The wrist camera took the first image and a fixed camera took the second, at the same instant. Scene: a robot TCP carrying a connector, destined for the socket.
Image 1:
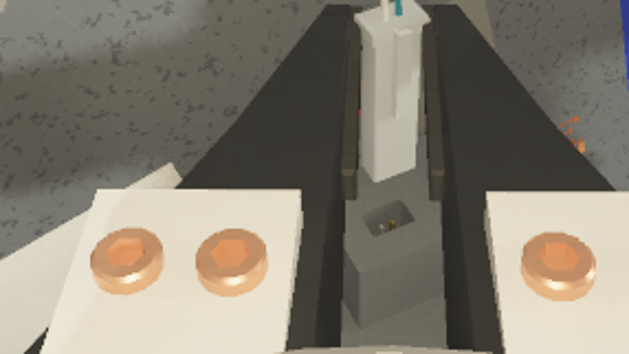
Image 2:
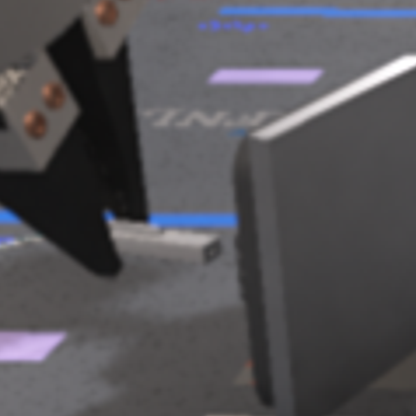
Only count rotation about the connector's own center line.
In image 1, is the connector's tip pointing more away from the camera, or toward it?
away
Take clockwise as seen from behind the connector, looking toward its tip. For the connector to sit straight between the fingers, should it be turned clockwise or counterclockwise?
clockwise
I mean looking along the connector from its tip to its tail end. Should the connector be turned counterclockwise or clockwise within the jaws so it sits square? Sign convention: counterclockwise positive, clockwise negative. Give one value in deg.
+29
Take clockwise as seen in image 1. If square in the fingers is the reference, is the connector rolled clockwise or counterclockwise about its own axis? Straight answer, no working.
counterclockwise
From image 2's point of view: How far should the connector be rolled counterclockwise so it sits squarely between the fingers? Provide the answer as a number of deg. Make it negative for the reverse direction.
+29
